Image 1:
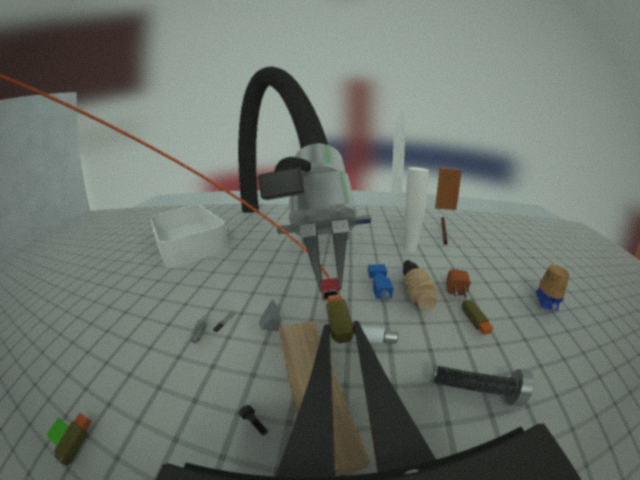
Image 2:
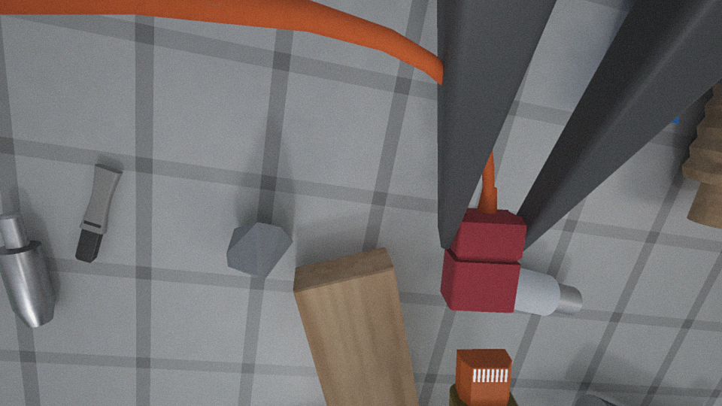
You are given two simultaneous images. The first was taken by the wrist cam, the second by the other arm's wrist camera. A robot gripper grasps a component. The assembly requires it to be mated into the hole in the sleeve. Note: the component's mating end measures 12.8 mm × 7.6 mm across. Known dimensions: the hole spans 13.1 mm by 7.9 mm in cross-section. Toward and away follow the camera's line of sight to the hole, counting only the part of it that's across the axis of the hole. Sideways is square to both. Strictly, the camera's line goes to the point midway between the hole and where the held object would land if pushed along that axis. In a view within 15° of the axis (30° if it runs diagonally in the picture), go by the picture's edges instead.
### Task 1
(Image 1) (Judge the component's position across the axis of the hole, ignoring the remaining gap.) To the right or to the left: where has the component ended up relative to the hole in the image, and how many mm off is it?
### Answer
To the right, 3.0 mm
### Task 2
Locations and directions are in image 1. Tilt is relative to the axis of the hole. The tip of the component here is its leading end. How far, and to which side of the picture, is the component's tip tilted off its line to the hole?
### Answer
5° to the left
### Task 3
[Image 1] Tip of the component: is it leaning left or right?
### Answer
Left.
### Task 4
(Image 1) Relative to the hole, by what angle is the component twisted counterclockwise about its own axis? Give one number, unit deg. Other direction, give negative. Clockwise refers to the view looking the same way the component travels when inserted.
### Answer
2
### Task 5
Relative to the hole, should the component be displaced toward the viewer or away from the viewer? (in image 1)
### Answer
Away from the viewer
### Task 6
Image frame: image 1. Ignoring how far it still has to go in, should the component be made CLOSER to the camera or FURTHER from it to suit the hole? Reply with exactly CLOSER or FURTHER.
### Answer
FURTHER
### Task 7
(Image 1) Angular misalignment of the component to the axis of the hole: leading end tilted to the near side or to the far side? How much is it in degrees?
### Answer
1 deg to the near side
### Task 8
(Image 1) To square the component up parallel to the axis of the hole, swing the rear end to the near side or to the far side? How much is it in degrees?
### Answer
1 deg to the near side
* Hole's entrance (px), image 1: [330, 295]
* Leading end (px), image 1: [334, 299]
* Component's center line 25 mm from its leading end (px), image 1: [338, 316]
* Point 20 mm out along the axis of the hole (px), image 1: [331, 307]
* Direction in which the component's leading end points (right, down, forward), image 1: [-0.07, -0.30, 0.95]
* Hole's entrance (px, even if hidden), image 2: [474, 302]
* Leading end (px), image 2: [485, 357]
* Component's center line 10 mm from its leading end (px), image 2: [483, 391]
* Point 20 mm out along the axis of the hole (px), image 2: [465, 371]
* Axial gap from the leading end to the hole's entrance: 13.3 mm
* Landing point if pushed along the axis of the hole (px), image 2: [492, 309]
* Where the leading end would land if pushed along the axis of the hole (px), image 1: [333, 291]
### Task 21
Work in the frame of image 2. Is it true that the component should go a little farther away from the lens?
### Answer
Yes
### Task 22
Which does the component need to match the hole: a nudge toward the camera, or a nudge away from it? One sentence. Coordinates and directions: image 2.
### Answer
It needs a nudge away from the camera.
